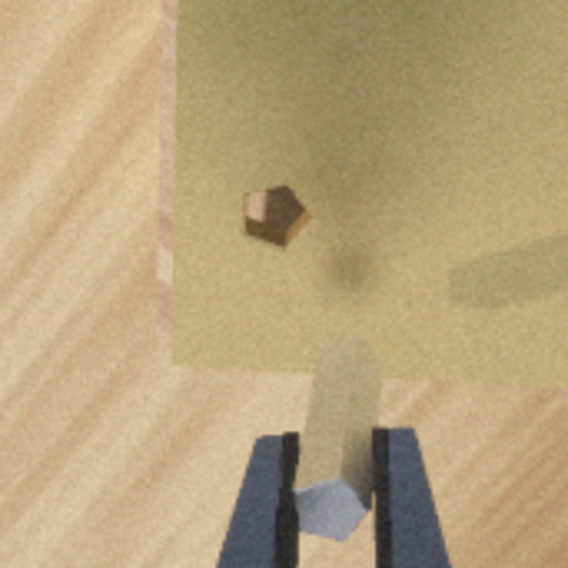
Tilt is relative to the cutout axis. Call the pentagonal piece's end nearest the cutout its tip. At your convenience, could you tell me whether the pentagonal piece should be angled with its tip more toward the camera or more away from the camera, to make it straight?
Toward
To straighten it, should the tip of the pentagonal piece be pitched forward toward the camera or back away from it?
The tip should be pitched forward toward the camera.
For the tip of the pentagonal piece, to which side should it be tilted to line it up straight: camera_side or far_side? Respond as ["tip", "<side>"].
["tip", "camera_side"]
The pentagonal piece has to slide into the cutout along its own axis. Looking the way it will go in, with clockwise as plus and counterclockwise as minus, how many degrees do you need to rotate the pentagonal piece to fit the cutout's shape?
+8°
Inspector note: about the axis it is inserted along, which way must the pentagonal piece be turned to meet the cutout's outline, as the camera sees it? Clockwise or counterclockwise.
clockwise
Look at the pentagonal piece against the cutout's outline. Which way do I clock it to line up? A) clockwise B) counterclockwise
A
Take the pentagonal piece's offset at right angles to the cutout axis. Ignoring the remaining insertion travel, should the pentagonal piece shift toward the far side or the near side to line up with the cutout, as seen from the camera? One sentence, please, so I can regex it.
It should shift toward the near side.
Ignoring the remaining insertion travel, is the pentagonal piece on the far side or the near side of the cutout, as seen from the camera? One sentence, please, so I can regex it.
It is on the far side.
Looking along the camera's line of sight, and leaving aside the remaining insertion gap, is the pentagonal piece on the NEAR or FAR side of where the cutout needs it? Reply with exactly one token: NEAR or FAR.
FAR
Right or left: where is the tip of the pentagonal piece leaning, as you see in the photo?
right
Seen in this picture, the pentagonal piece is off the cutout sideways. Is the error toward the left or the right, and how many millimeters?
Toward the right, 9.5 mm
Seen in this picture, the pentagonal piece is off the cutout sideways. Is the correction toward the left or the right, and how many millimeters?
Toward the left, 9.5 mm
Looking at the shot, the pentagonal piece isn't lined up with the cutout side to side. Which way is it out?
Right
